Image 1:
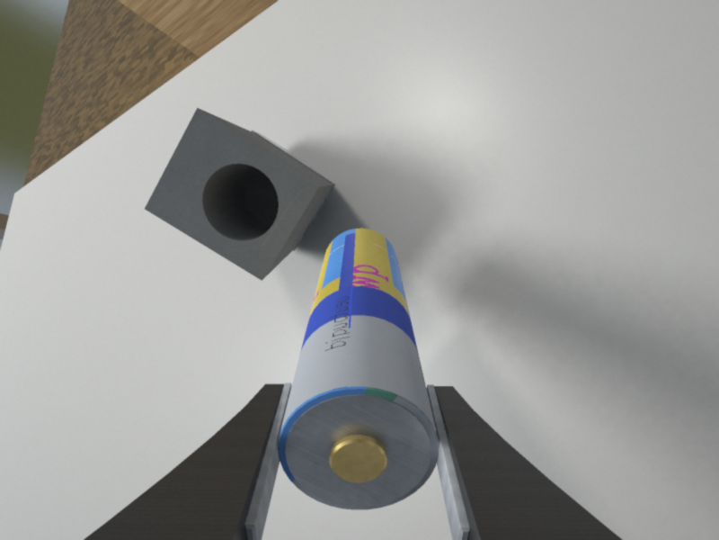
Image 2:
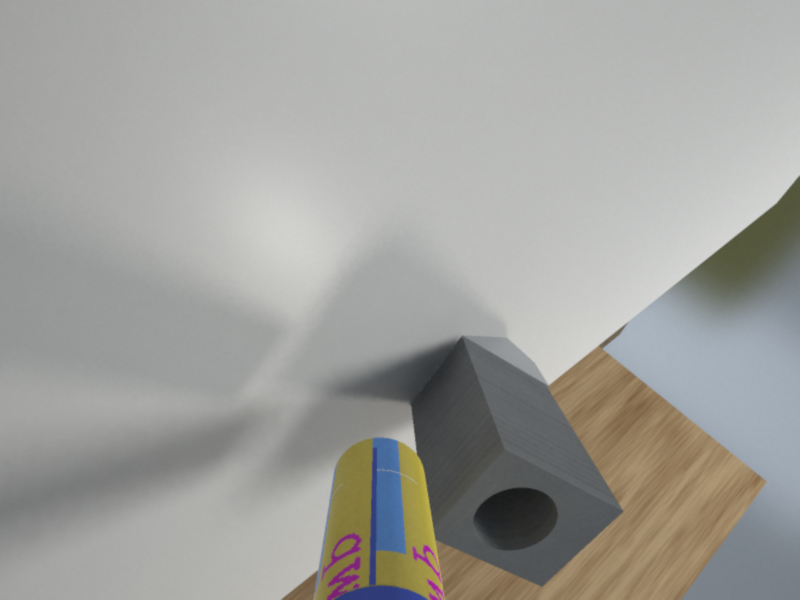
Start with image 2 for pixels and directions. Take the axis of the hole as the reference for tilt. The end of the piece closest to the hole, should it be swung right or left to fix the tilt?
It should be swung right.
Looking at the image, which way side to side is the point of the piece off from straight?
Left
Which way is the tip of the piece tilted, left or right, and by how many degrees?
Left, 1.6 degrees
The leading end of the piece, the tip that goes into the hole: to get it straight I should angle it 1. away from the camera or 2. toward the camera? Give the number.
2
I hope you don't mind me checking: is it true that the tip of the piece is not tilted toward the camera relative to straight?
Yes
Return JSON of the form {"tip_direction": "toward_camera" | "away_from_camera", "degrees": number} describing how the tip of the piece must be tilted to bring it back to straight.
{"tip_direction": "toward_camera", "degrees": 9.4}
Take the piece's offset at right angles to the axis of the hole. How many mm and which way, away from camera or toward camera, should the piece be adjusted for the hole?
23 mm away from the camera.
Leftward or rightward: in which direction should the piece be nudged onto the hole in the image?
Rightward
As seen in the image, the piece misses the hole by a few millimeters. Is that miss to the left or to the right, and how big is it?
To the left, 30 mm
